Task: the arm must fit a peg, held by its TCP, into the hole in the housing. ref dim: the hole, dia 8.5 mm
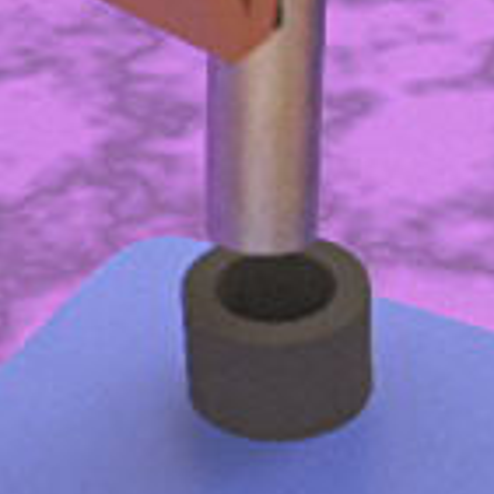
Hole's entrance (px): [275, 286]
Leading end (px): [261, 229]
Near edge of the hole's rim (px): [277, 323]
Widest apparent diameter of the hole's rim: 122 px
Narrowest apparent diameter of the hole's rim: 72 px
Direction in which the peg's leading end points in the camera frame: [-0.08, 0.81, 0.58]
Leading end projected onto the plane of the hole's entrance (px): [264, 287]
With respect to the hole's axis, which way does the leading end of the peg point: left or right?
Left
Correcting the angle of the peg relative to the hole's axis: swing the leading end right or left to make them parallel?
Right
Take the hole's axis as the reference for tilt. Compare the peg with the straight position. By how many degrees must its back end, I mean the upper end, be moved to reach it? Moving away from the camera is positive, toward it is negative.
-10°
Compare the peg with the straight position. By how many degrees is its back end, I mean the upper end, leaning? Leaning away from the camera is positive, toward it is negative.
+10°
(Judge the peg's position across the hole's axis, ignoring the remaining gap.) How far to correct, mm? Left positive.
-0.8 mm
